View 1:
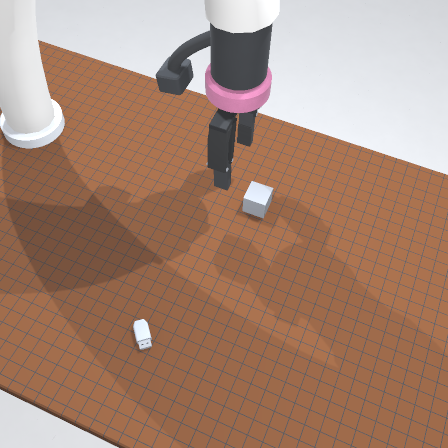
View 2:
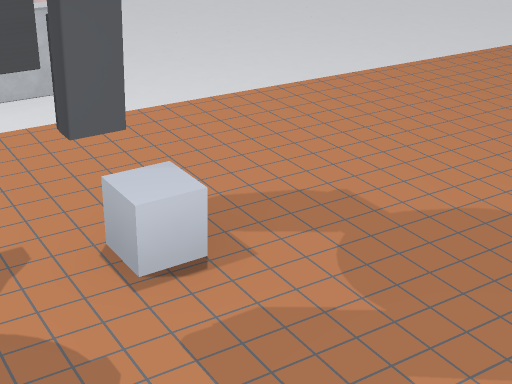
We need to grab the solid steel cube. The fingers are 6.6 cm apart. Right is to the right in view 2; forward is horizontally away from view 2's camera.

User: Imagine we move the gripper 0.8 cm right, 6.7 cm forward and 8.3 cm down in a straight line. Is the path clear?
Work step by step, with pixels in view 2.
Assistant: Path of the gripper's tip: (47, 95) to (118, 219)
Height above the table: 7.1 cm to -1.2 cm
After 5.3 cm, a finger hits the solid steel cube at (145, 192).
Answer: No.
